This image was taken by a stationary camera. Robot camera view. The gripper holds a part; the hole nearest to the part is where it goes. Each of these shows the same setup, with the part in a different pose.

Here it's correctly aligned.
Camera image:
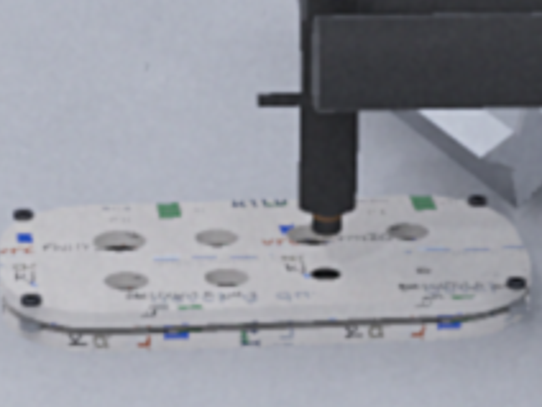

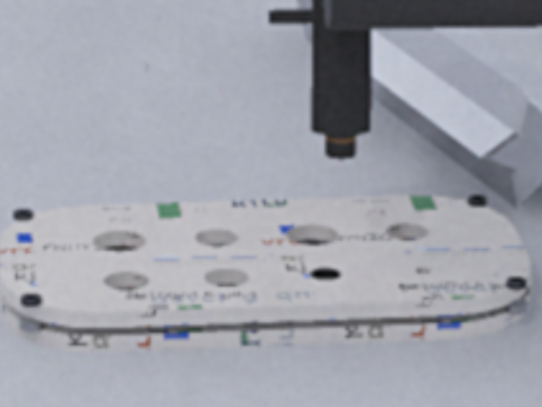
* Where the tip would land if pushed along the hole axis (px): (337, 275)
